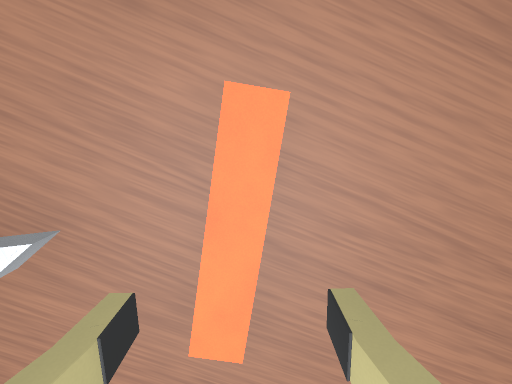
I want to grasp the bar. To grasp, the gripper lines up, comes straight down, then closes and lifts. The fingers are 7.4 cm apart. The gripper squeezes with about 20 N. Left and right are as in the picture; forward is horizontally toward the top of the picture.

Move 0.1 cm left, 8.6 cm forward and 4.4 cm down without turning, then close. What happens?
It's held firmly, and lifts cleanly.

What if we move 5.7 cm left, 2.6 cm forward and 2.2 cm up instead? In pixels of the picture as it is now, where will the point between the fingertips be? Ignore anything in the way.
(29, 277)

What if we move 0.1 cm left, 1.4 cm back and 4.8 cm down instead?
(238, 281)

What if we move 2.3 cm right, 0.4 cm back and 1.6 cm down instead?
(285, 295)

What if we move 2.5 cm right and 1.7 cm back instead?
(296, 347)

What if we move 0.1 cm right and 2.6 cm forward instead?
(232, 248)
